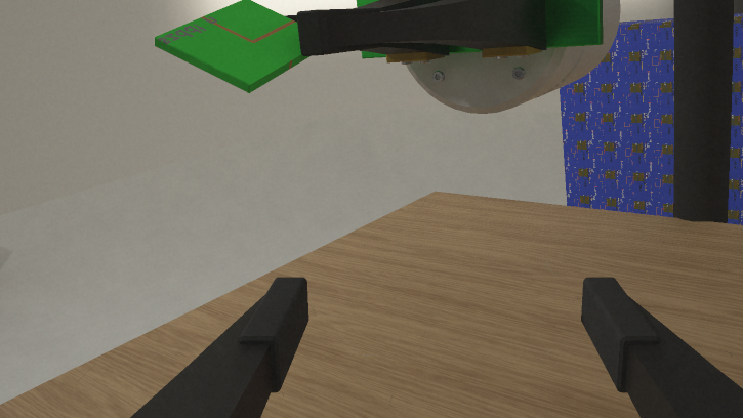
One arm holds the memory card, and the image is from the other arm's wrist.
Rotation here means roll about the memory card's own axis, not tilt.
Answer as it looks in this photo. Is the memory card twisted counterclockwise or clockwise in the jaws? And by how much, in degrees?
Clockwise, 28 deg
